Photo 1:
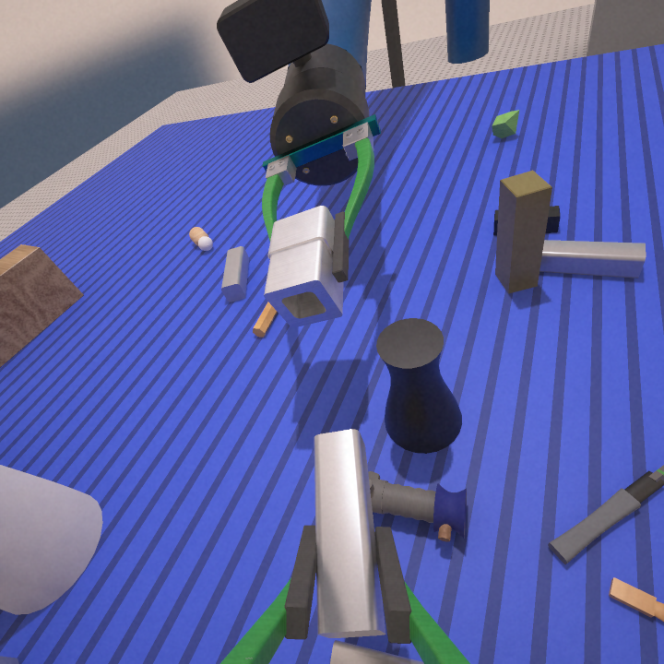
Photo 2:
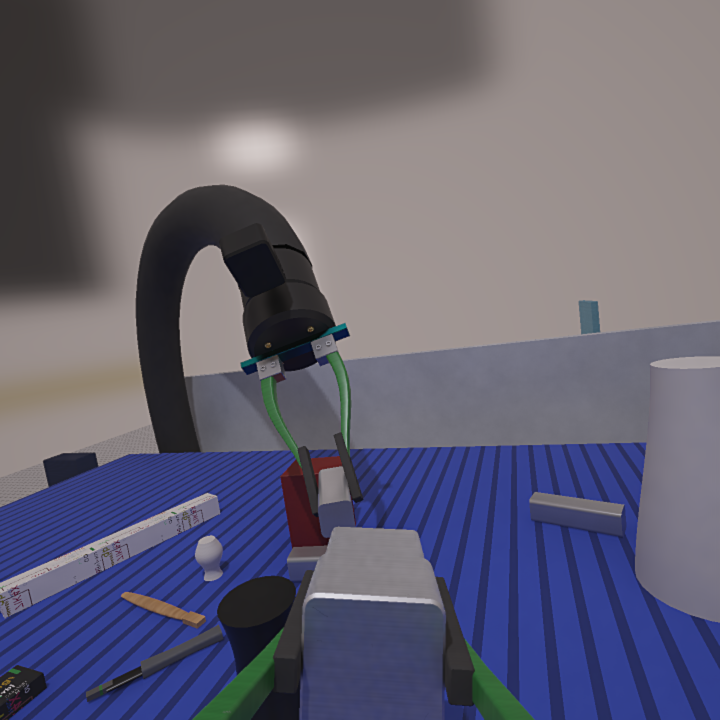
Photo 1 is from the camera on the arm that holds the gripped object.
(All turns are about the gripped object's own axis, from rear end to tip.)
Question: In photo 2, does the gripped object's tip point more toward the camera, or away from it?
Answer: Toward

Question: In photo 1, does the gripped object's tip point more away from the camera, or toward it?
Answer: Away

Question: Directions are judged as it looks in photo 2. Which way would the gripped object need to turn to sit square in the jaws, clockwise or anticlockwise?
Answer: Anticlockwise
